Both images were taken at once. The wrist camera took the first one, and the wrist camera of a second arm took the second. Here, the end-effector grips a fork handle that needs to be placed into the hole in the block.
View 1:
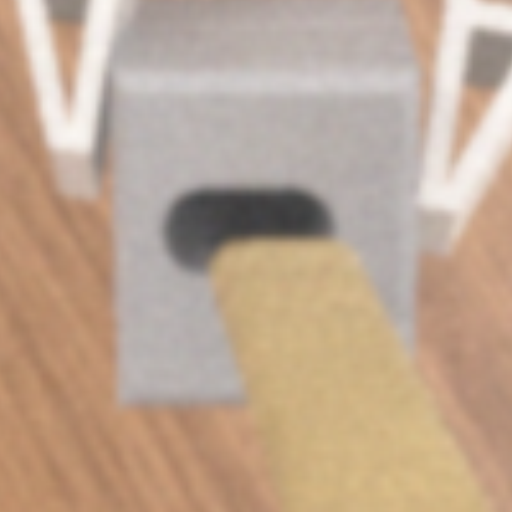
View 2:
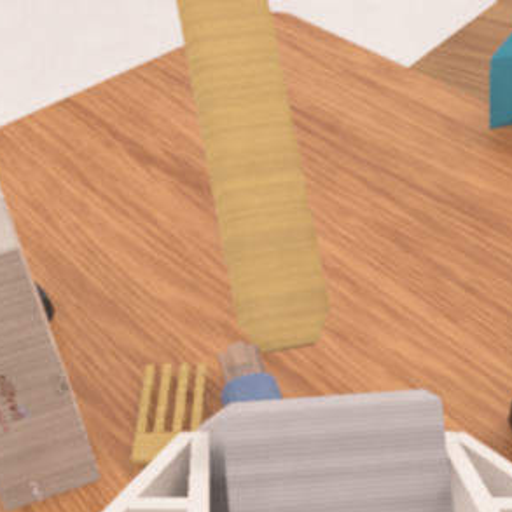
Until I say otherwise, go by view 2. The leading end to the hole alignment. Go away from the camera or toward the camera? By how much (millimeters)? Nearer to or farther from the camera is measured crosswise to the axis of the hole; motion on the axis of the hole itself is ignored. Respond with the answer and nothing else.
away, 0.4 mm
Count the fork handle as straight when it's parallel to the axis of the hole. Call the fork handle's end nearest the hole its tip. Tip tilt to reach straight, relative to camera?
2° toward the camera.
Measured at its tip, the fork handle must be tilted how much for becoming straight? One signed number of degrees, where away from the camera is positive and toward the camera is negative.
-2°
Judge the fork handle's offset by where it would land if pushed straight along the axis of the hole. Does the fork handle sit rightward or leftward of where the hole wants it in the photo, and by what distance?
Leftward, 2.5 mm
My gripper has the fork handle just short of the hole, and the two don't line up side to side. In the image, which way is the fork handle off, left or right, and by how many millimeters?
Left, 2.5 mm
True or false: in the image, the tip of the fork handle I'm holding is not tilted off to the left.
True
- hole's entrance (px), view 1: (248, 231)
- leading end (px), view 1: (279, 259)
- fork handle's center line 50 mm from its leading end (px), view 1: (368, 472)
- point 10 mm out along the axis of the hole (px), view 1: (248, 264)
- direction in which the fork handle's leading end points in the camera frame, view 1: [-0.12, -0.43, 0.89]
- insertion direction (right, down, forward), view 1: [-0.02, -0.44, 0.90]
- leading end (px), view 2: (290, 347)
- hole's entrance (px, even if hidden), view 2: (315, 406)
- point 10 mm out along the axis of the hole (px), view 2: (308, 329)
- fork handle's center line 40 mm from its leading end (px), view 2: (232, 51)
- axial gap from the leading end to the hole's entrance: 7.8 mm
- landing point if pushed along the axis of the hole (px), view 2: (296, 408)
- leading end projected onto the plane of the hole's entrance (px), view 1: (278, 234)
